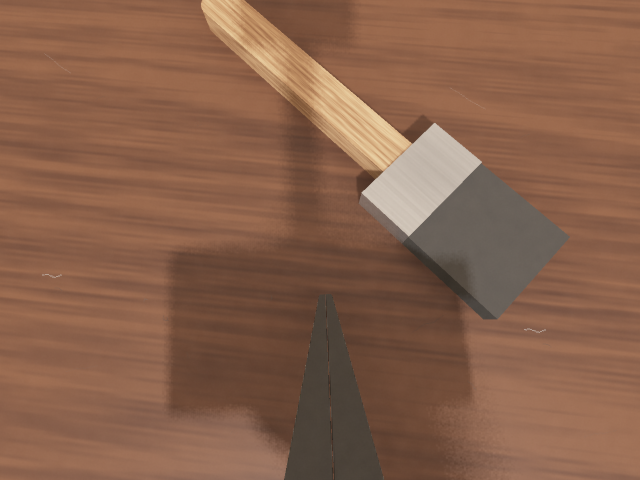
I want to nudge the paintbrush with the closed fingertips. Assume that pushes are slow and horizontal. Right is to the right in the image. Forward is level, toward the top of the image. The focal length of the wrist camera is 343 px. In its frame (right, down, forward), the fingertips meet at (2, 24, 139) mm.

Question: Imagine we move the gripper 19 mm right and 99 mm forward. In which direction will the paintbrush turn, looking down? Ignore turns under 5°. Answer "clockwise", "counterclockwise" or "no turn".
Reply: clockwise

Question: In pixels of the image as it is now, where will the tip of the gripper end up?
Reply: (364, 86)

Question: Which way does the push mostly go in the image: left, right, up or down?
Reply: up

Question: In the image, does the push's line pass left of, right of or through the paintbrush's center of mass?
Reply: Left of it

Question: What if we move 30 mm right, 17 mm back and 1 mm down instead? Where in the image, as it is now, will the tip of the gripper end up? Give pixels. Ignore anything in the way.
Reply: (402, 342)

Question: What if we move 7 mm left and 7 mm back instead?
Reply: (308, 317)
